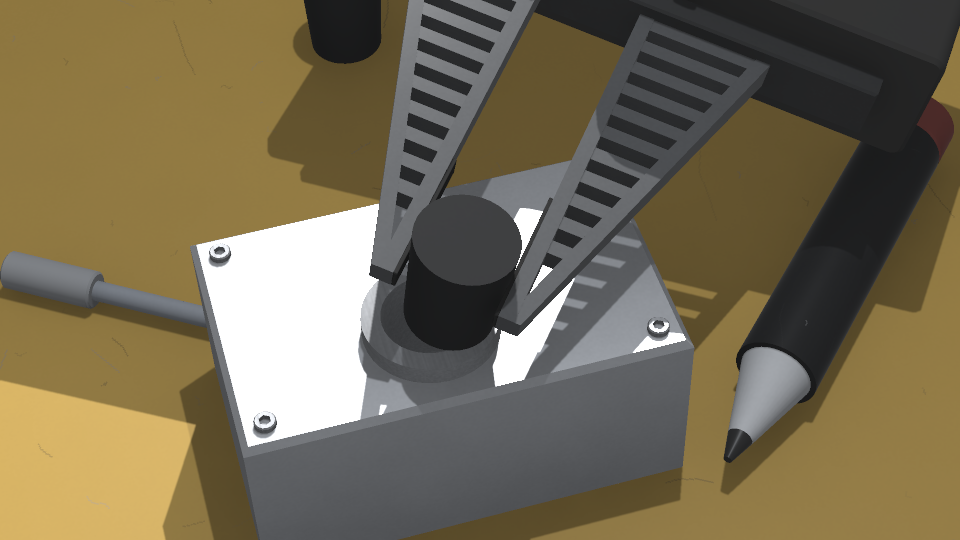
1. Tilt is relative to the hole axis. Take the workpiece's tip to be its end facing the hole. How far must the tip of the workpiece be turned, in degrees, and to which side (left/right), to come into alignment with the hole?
9 degrees, right
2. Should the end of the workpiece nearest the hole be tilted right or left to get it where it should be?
right
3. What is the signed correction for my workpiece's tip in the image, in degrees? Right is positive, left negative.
9°
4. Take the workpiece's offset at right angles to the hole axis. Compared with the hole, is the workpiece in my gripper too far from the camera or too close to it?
It's too close to the camera.
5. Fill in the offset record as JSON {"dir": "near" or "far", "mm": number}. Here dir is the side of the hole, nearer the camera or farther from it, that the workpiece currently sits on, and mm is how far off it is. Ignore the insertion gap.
{"dir": "near", "mm": 2.1}
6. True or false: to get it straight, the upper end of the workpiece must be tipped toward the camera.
False
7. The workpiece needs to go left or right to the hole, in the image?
Left
